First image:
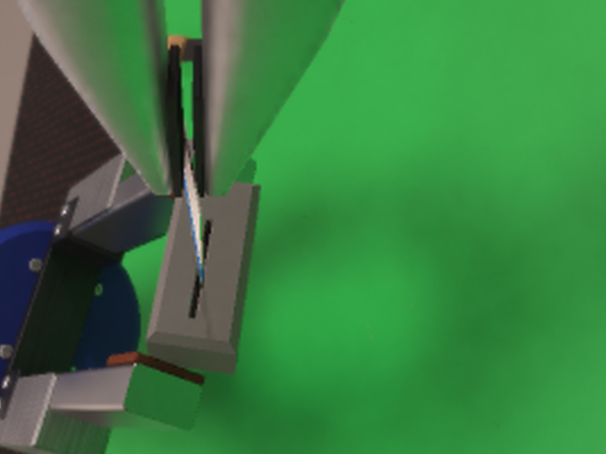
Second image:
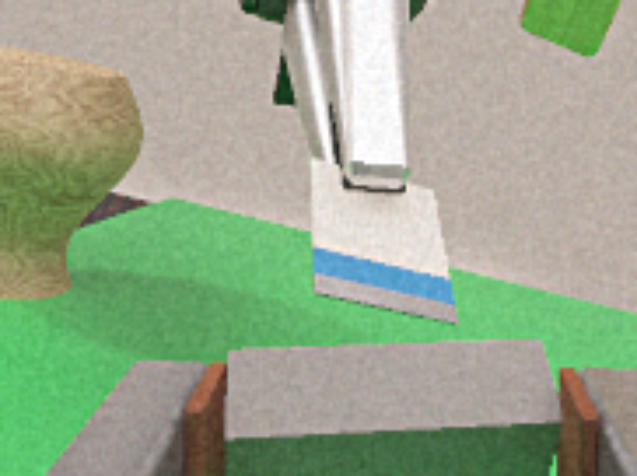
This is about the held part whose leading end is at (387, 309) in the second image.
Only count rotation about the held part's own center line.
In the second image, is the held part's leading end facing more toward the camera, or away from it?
Toward
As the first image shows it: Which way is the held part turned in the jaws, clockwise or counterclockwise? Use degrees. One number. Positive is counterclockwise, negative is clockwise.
11
